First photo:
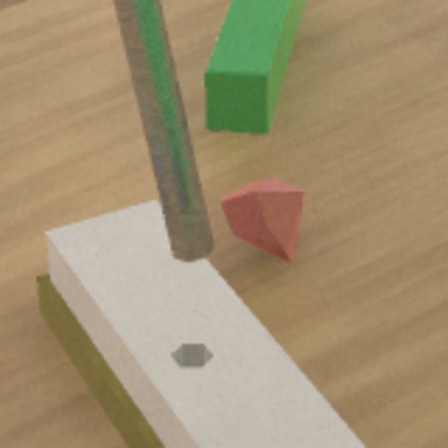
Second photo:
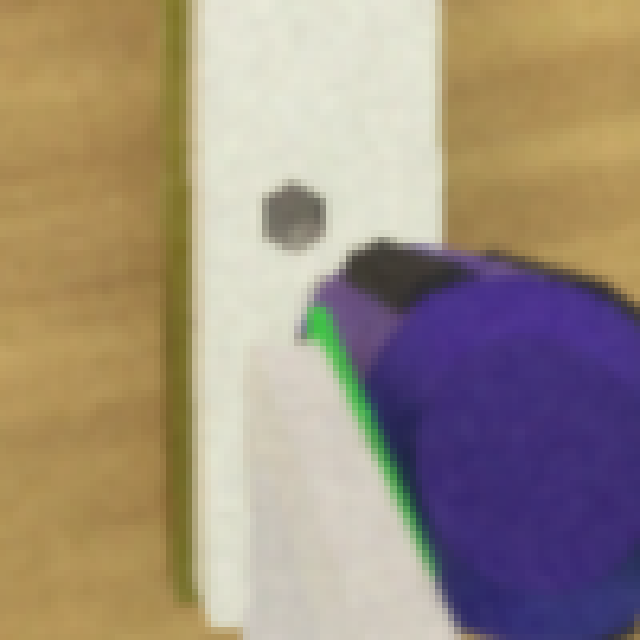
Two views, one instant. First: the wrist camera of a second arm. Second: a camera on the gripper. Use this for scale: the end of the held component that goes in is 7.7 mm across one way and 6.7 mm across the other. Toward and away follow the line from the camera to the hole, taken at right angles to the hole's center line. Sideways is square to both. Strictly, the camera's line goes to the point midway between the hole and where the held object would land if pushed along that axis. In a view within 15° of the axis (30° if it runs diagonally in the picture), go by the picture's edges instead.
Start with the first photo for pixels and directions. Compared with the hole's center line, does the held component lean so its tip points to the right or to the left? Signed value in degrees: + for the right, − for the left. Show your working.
Tip at [194, 254]
30 mm back along its center line: [159, 98]
If it were straight, that would be at [189, 107]
The difference has a component of 29.8 px to the left
At about 5.92 px/mm, that's 29.8 / 5.92 = 5.0 mm
Its tail end leans asin(5.0 / 30) = 10° that way, so its tip points to the right
Answer: +10
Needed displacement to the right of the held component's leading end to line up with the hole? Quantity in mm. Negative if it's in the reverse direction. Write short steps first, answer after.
Tip at [194, 254], hole at [192, 355]
Gap along the axis ≈ 25.0 mm
Pushed straight in, it lands at [198, 363]
Its miss has a component of 6.3 px to the right
Scale that way ≈ 5.32 px/mm
Offset = 6.3 / 5.32 = 1.2 mm
Answer: -1.2
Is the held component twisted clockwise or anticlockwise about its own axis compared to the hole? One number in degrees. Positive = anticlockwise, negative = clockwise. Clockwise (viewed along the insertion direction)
+17
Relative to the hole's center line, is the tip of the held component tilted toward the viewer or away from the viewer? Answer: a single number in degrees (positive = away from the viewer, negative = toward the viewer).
-10
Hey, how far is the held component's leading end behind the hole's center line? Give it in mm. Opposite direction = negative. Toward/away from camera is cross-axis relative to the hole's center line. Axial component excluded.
-2.5
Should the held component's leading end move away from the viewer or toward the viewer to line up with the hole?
away
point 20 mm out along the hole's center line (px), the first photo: [188, 269]
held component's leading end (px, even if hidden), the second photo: [332, 310]
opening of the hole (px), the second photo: [293, 217]
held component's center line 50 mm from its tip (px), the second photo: [375, 343]
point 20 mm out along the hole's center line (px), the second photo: [323, 268]
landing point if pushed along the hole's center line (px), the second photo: [294, 243]
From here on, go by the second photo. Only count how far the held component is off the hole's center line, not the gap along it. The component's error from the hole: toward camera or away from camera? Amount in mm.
Away from camera, 2.4 mm.
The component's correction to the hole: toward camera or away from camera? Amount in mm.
Toward camera, 2.4 mm.
